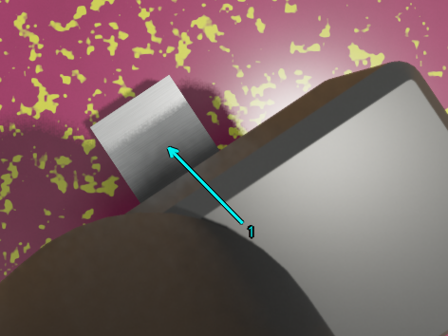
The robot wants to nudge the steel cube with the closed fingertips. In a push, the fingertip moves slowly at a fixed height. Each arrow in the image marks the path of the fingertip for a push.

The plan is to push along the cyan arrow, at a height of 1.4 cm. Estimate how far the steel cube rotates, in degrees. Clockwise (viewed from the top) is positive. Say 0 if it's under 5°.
0
